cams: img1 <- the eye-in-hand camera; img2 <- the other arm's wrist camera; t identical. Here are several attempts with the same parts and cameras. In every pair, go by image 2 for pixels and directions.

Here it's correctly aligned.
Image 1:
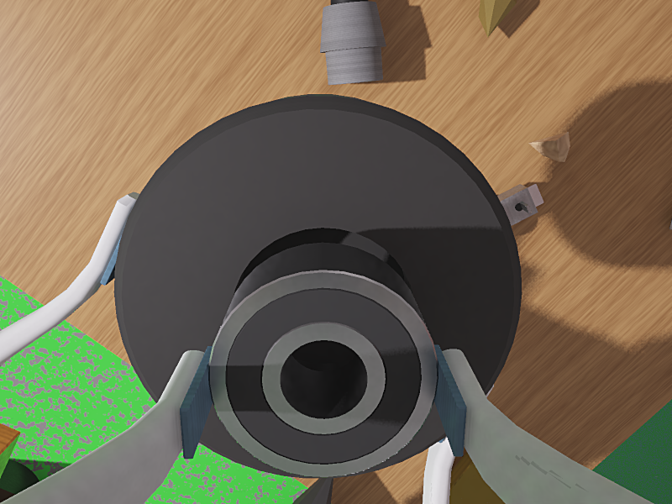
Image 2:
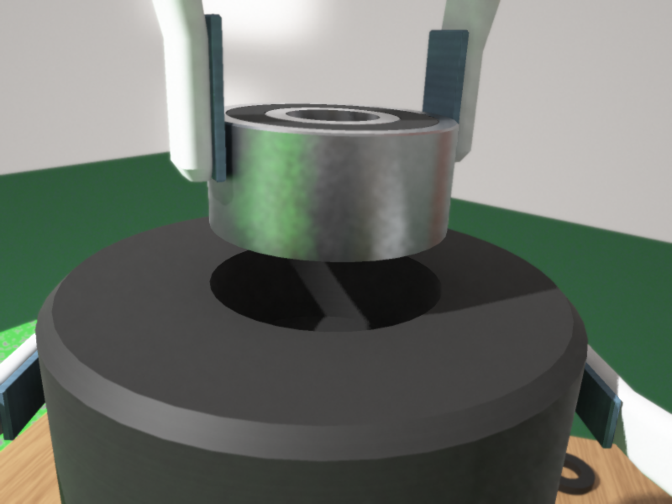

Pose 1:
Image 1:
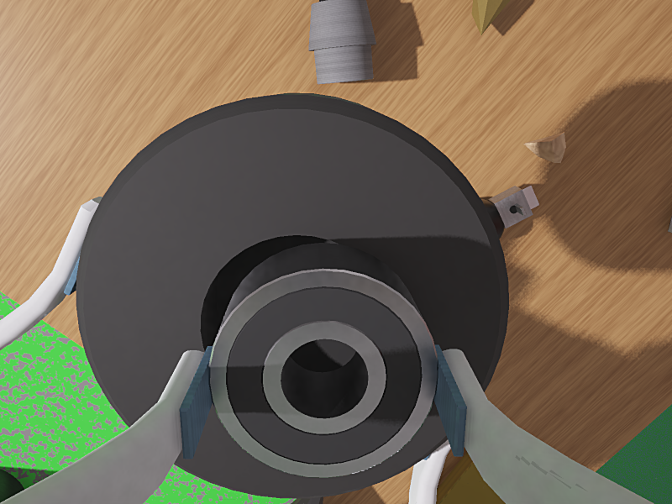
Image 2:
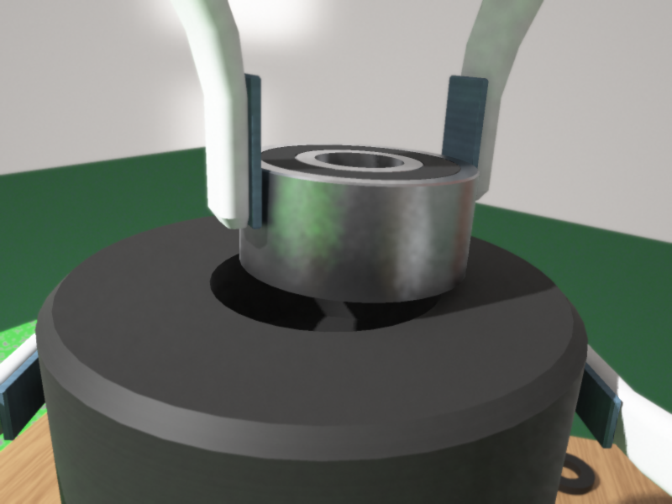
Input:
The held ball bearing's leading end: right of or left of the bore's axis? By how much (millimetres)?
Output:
Right, 4.3 mm
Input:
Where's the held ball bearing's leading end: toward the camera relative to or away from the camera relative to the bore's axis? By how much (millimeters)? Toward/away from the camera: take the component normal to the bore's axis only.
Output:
Away, 2.0 mm
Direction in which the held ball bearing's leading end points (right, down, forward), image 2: [-0.06, 0.95, 0.32]

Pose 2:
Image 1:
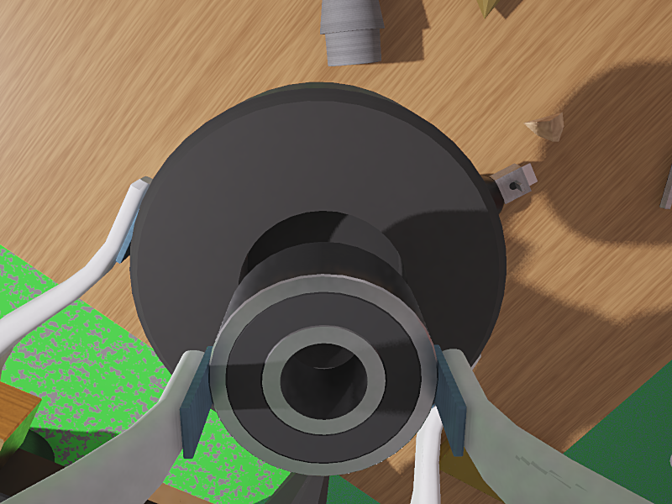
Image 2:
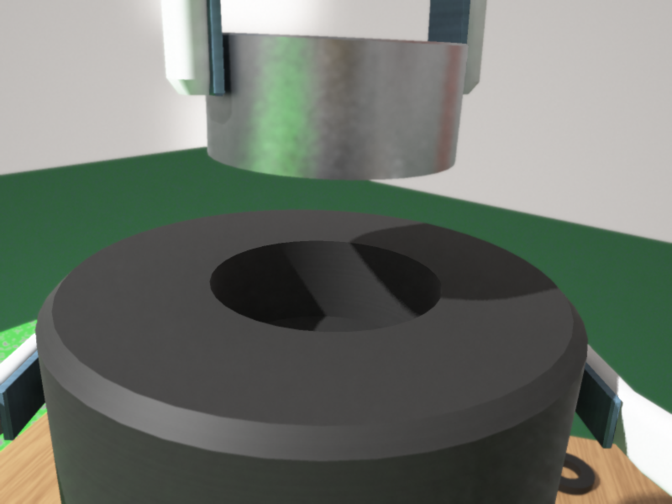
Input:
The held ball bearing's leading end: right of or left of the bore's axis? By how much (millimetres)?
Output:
Right, 0.1 mm
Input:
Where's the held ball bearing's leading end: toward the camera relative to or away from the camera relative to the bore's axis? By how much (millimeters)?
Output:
0.0 mm
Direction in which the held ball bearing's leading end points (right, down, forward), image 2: [-0.04, 0.94, 0.34]

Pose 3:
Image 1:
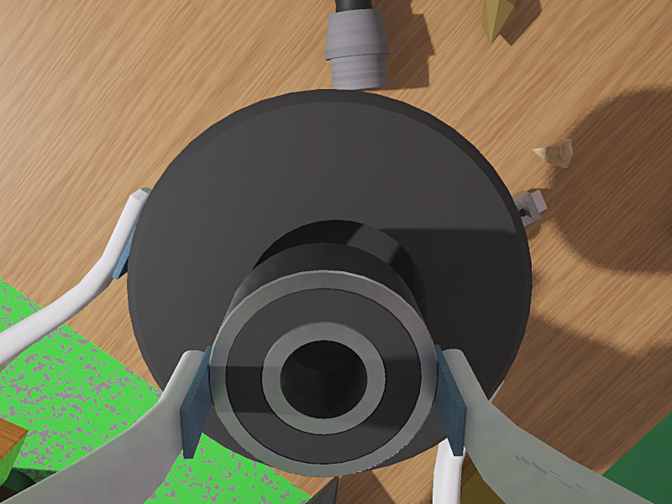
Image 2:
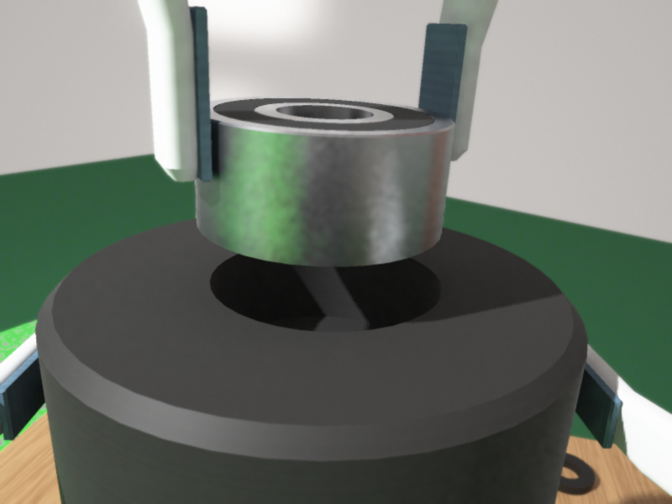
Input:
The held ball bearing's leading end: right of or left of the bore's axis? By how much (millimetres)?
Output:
Left, 1.4 mm
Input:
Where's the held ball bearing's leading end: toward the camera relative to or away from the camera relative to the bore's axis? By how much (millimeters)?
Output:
Toward, 2.7 mm
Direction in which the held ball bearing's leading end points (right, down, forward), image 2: [-0.05, 0.93, 0.36]
